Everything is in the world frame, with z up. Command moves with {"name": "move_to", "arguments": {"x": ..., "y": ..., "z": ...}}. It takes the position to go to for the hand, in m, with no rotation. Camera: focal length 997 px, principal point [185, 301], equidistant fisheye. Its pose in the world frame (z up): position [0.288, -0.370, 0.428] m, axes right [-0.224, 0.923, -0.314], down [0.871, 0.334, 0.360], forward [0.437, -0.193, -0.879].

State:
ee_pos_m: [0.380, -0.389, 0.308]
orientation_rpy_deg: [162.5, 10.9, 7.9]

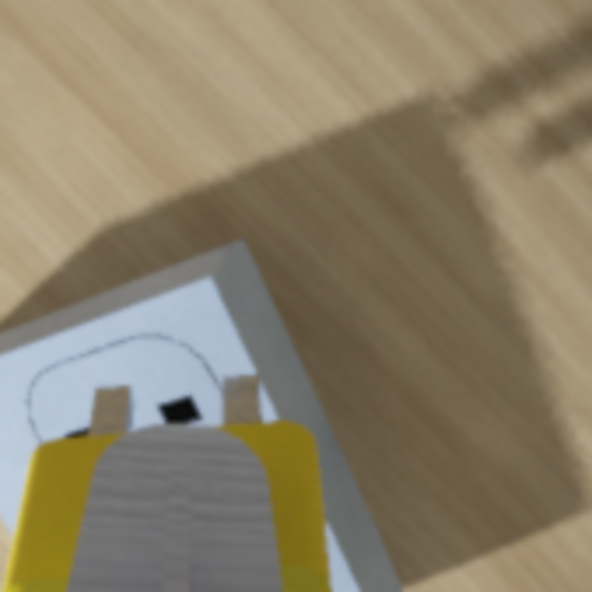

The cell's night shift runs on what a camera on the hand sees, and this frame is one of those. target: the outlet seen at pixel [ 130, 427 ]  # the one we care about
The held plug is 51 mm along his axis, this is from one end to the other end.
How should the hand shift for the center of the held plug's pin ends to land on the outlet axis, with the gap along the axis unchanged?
{"name": "move_to", "arguments": {"x": 0.397, "y": -0.398, "z": 0.308}}
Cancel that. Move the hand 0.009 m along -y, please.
{"name": "move_to", "arguments": {"x": 0.380, "y": -0.398, "z": 0.308}}
